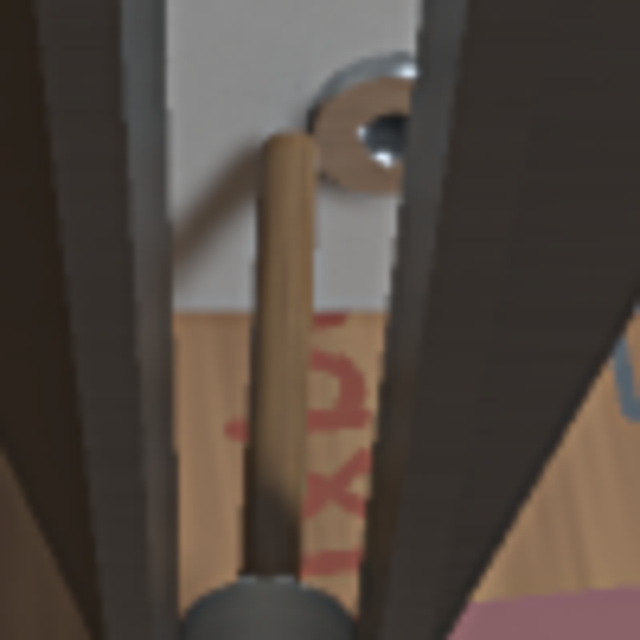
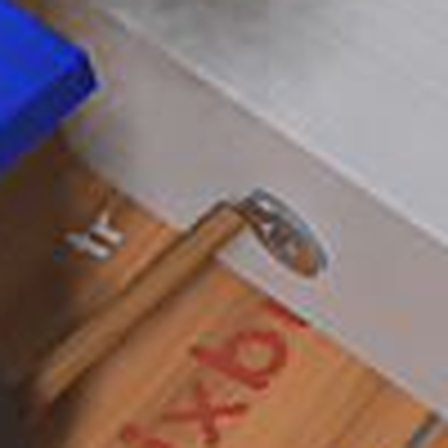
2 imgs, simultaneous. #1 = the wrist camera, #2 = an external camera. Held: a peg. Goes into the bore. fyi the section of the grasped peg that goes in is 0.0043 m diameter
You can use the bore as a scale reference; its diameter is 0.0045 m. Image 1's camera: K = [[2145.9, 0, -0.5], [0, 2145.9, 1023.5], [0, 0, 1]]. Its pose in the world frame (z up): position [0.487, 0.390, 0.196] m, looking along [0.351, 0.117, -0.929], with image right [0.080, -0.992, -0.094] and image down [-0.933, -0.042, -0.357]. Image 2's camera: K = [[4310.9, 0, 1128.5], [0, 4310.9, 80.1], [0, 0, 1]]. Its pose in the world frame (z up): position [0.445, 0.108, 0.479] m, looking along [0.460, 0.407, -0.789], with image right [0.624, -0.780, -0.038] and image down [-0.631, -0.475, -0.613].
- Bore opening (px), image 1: (393, 137)
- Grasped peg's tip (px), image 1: (289, 146)
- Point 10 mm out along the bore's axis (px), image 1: (391, 249)
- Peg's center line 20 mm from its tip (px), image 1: (279, 374)
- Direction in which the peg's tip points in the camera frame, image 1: [0.08, -0.93, 0.35]
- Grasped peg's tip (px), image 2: (233, 212)
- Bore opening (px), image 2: (277, 239)
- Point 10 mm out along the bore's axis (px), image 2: (216, 295)
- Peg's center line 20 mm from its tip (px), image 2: (109, 324)
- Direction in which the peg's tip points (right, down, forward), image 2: [0.63, -0.63, 0.46]
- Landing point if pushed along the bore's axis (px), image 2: (234, 211)
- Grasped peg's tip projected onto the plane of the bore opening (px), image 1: (289, 144)
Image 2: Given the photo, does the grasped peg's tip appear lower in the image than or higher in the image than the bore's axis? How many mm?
5.8 mm higher
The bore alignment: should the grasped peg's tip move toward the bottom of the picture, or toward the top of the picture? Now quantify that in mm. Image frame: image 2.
5.8 mm down
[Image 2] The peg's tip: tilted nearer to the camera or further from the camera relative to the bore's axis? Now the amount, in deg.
0.3° nearer
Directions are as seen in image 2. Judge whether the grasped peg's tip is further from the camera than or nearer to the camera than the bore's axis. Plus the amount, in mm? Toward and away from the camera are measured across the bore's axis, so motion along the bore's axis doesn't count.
4.7 mm further
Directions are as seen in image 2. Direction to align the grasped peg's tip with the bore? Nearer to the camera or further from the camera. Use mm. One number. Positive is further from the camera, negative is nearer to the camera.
-4.7
